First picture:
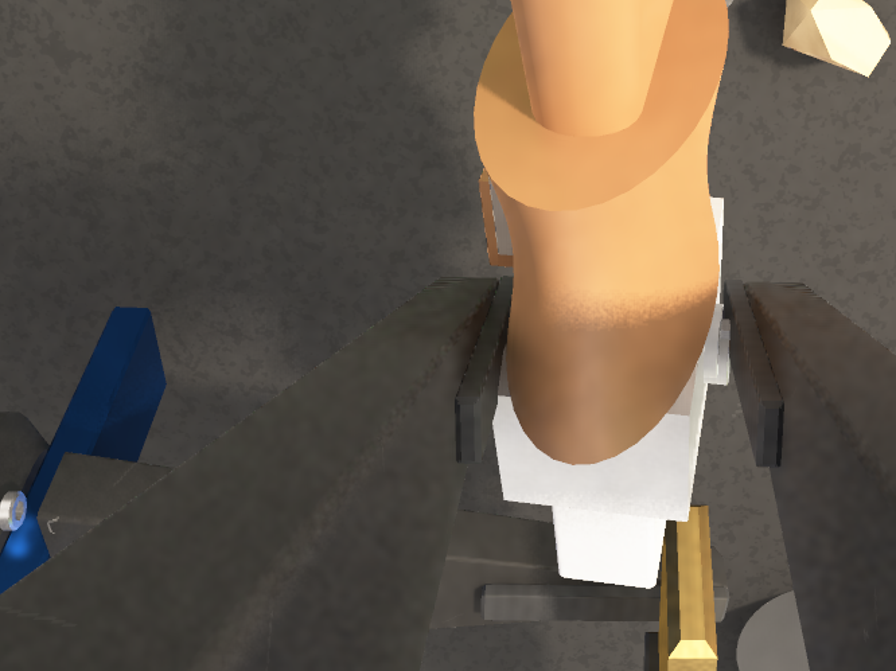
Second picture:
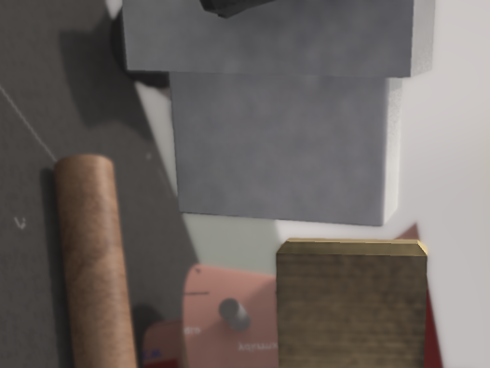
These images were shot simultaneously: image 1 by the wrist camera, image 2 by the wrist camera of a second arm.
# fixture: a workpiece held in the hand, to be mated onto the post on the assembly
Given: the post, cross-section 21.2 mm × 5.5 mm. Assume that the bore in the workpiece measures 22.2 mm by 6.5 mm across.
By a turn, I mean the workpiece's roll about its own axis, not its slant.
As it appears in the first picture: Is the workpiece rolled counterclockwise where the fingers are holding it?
No
